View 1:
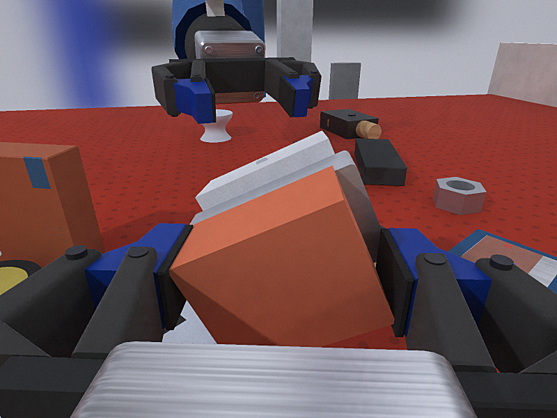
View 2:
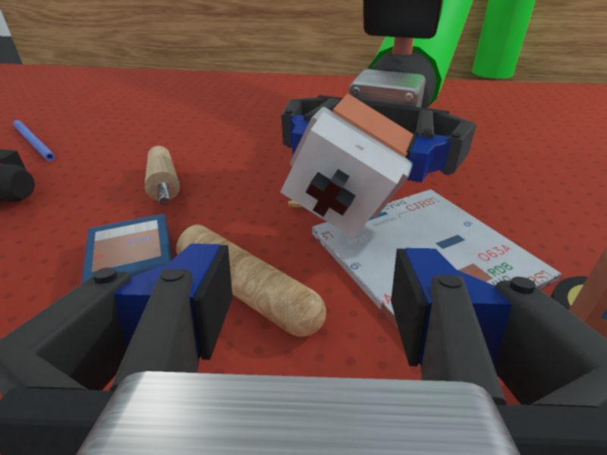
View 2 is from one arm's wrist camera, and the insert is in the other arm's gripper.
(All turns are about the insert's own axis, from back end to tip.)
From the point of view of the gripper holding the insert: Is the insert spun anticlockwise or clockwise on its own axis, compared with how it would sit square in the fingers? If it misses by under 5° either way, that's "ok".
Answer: Anticlockwise
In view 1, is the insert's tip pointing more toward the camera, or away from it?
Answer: Away
